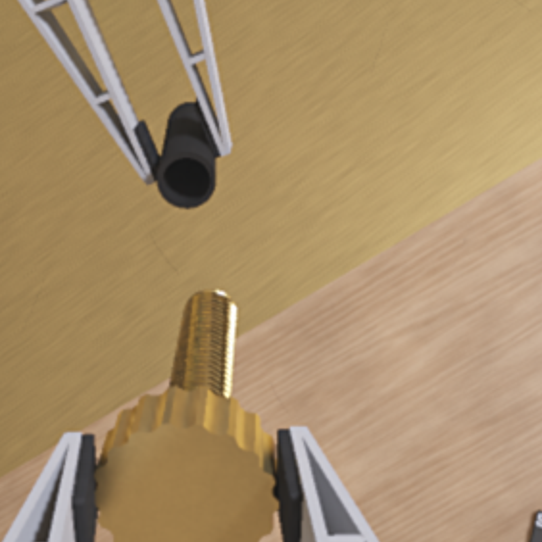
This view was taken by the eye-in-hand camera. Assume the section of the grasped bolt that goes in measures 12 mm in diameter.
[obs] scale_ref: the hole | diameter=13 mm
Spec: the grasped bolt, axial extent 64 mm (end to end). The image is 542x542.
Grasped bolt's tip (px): x=210, y=312
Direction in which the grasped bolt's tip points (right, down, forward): [0.08, -0.43, 0.90]
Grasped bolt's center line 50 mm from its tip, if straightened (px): x=208, y=448
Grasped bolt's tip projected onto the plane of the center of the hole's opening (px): x=211, y=222
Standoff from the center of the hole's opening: 54.4 mm
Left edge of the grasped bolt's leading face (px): x=184, y=310
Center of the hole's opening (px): x=186, y=180
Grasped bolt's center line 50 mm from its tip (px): x=191, y=446
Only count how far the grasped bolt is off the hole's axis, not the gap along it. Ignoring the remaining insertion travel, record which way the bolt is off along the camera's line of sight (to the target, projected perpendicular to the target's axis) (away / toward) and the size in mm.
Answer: Away, 11.7 mm
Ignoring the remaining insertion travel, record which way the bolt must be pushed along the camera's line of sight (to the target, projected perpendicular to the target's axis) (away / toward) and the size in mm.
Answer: Toward, 11.7 mm
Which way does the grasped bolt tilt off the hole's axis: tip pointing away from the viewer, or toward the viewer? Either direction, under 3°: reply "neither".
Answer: neither
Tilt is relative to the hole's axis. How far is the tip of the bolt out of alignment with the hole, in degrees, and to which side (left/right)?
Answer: 3 degrees, right
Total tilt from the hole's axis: 3°
